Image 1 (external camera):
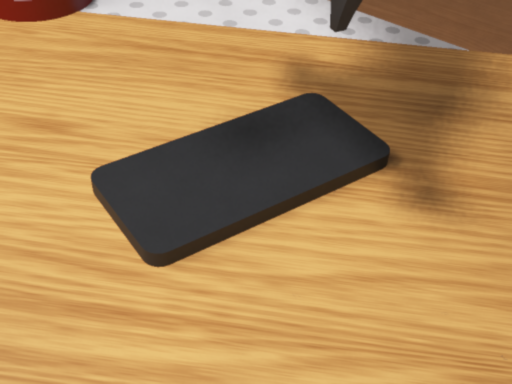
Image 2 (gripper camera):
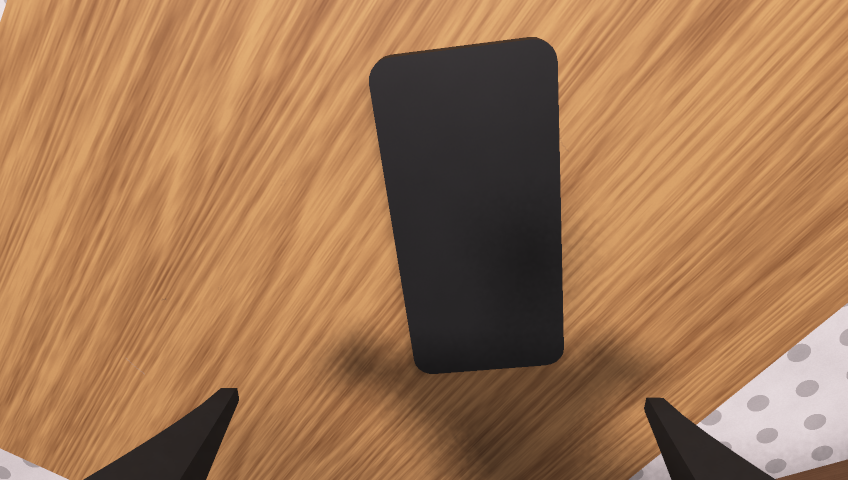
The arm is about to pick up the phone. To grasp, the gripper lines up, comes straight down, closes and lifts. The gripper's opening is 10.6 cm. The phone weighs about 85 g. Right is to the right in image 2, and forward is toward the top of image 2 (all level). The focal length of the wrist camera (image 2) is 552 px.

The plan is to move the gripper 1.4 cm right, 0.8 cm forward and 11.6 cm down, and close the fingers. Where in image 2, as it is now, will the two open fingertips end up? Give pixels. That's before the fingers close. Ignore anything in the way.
[355, 204] and [595, 207]

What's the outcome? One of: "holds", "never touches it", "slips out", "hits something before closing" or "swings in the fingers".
holds
